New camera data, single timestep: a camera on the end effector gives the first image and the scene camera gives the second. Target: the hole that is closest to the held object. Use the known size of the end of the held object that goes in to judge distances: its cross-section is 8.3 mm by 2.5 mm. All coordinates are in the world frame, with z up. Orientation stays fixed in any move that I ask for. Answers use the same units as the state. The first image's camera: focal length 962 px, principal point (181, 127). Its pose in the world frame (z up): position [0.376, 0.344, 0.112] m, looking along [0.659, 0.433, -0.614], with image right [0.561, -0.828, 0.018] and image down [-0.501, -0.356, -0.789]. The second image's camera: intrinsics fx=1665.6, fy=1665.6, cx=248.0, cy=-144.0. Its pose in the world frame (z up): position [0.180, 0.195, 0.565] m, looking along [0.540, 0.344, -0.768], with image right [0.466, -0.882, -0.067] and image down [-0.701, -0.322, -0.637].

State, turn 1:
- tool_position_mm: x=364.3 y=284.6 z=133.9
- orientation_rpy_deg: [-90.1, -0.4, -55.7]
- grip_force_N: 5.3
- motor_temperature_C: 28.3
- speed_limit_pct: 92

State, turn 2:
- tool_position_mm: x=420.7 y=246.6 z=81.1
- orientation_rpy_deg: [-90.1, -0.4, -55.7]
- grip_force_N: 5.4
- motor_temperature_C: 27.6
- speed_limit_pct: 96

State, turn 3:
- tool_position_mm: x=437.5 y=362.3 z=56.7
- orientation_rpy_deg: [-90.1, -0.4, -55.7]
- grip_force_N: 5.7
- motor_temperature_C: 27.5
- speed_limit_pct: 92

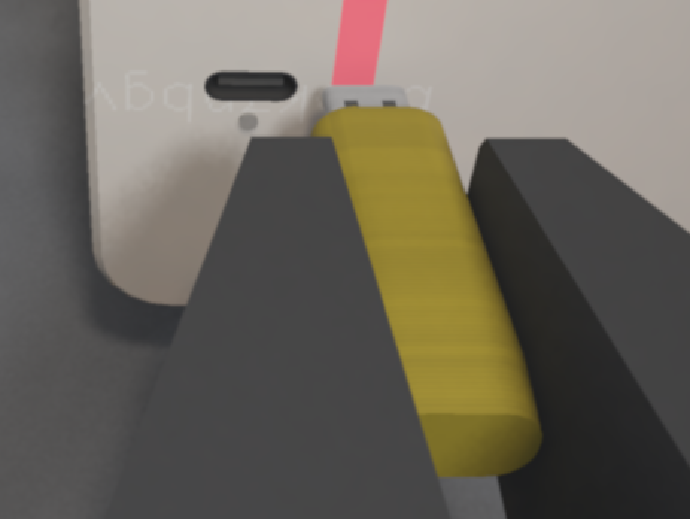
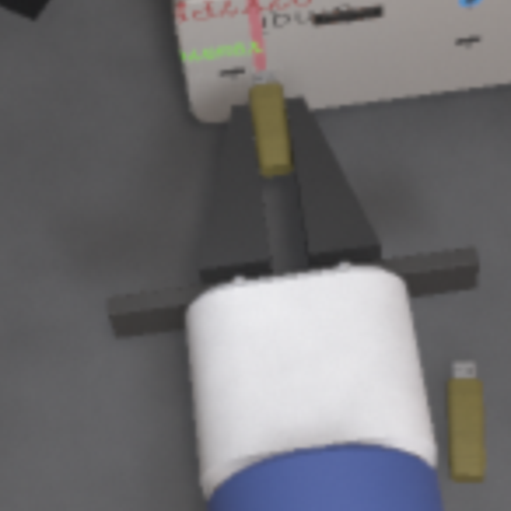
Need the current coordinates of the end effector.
x=437.5 y=362.3 z=56.7
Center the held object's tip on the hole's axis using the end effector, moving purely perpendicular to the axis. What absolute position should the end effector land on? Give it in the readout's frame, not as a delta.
x=431.3 y=371.4 z=55.8
